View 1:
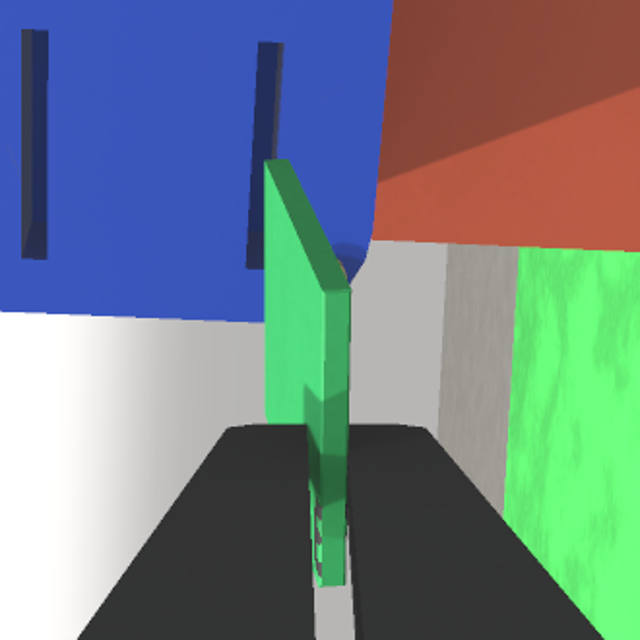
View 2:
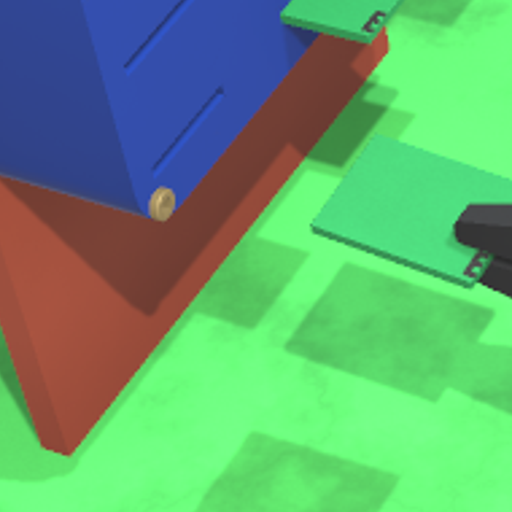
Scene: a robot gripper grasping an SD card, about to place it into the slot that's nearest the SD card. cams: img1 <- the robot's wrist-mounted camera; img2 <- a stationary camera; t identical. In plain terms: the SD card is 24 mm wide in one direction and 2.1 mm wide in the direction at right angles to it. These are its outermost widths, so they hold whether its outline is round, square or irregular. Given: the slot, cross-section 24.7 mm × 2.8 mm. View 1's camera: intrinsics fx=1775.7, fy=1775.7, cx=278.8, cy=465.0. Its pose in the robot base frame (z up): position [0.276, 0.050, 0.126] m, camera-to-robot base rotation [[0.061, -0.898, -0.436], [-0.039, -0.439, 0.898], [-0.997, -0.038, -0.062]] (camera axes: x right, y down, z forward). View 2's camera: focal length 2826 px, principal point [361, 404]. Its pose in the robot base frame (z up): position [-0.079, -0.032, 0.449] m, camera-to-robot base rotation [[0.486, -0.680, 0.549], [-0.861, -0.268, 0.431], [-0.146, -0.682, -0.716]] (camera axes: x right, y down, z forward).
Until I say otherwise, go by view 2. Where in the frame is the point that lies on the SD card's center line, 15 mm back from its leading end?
[417, 208]
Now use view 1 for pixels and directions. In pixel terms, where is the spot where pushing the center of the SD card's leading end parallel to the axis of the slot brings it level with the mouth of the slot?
[264, 177]
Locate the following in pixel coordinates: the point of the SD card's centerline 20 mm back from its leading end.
[310, 379]
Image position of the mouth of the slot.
[264, 159]
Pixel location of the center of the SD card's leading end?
[276, 290]
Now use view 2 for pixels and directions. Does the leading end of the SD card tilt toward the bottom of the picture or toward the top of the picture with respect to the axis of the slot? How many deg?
3.8° up
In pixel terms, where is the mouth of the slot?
[188, 131]
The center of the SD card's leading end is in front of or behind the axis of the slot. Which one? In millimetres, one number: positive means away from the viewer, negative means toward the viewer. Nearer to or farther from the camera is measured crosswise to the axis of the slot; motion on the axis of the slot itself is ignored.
-1
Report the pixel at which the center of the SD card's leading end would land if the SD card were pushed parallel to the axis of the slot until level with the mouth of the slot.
[183, 138]
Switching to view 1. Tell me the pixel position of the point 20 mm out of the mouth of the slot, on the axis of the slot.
[271, 218]
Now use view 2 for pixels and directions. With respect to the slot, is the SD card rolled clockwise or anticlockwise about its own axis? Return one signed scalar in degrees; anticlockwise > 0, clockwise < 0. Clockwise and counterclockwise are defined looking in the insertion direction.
3.5
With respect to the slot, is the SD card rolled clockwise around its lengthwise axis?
no
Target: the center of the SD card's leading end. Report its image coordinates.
[343, 182]
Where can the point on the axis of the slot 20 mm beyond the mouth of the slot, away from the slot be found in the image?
[281, 156]
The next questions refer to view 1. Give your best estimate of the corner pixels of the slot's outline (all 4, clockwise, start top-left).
[258, 41], [284, 42], [270, 270], [245, 268]
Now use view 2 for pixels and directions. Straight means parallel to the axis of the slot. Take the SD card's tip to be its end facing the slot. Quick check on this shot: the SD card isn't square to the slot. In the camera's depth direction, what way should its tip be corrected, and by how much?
Away from the camera, 4.1°
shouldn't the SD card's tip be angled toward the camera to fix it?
no
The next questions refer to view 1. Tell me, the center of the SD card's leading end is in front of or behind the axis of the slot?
behind
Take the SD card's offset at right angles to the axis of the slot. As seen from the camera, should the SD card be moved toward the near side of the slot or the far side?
near
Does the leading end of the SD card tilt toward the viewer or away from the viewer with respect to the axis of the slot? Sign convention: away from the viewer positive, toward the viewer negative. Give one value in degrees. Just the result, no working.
-1.0
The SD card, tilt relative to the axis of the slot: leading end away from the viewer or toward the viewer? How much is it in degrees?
1.0° toward
